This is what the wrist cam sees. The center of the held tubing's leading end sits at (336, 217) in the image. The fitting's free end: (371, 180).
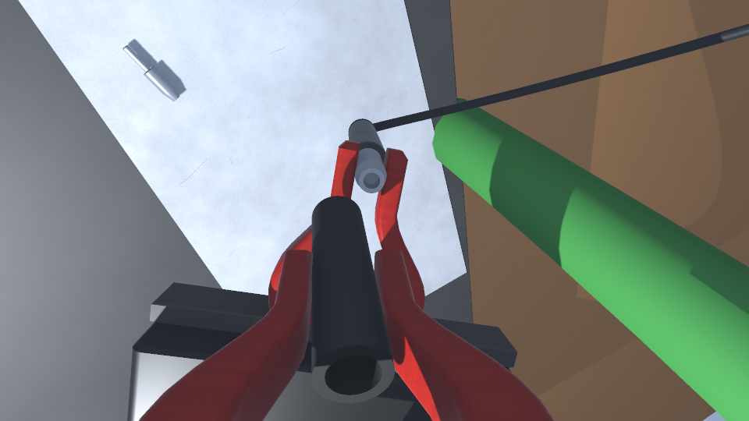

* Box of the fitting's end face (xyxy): [358, 168, 384, 193]
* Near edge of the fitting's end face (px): (371, 168)
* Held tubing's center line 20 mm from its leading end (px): (341, 263)
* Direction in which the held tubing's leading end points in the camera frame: [-0.13, -0.48, 0.87]
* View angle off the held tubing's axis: 30 deg
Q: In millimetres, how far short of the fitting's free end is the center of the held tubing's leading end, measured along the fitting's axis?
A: Unclear when looking along the axis: probably 0 to 8 mm. A look from the side would help.
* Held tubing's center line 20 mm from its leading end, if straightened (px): (334, 248)
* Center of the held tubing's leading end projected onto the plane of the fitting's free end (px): (337, 215)
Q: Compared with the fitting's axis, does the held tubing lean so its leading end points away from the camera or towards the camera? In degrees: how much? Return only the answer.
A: 11 deg towards
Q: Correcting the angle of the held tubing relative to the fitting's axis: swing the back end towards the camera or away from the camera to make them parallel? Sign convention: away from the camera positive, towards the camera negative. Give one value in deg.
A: -11
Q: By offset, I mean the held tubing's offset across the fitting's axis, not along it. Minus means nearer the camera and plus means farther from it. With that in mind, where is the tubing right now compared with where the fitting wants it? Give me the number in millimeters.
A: +9.1 mm
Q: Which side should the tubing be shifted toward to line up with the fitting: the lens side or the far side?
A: the lens side
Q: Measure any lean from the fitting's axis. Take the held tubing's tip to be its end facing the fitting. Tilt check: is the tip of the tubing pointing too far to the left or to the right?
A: left
